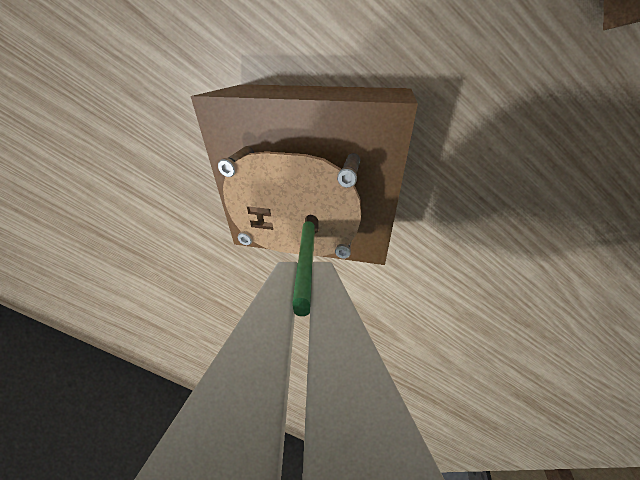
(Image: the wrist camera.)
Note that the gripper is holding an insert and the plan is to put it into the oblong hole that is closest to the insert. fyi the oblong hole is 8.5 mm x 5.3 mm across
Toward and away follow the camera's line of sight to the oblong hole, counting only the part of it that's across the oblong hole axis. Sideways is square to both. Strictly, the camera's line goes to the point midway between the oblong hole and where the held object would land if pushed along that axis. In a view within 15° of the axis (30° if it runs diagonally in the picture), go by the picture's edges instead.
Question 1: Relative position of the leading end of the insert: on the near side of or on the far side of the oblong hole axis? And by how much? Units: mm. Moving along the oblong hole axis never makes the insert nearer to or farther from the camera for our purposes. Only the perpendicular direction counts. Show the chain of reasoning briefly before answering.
Tip at (308, 230), oblong hole at (311, 224)
Gap along the axis ≈ 0.6 mm
Pushed straight in, it lands at (309, 229)
Its miss has a component of 5.3 px to the far side
Scale that way ≈ 2.11 px/mm
Offset = 5.3 / 2.11 = 2.5 mm
Answer: Far side, 2.5 mm

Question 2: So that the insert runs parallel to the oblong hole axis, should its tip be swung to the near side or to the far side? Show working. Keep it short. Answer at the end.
Tip at (308, 230)
30 mm back along its center line: (303, 288)
If it were straight, that would be at (281, 287)
The difference has a component of 6.1 px to the near side
At about 2.21 px/mm, that's 6.1 / 2.21 = 2.8 mm
Its tail end leans asin(2.8 / 30) = 5° that way, so its tip points to the far side
Answer: Near side

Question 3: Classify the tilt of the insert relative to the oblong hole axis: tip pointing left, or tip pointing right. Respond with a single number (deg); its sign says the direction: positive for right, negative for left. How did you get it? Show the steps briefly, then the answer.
Tip at (308, 230)
30 mm back along its center line: (303, 288)
If it were straight, that would be at (281, 287)
The difference has a component of 19.5 px right
At about 3.47 px/mm, that's 19.5 / 3.47 = 5.6 mm
Its tail end leans asin(5.6 / 30) = 11° that way, so its tip points left
Answer: -11
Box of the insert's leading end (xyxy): [302, 221, 314, 238]
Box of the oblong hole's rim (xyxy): [304, 214, 318, 233]
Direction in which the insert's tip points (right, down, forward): [0.00, -0.62, 0.78]
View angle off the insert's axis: 34°
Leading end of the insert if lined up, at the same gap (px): (311, 225)
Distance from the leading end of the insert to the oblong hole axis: 2.5 mm
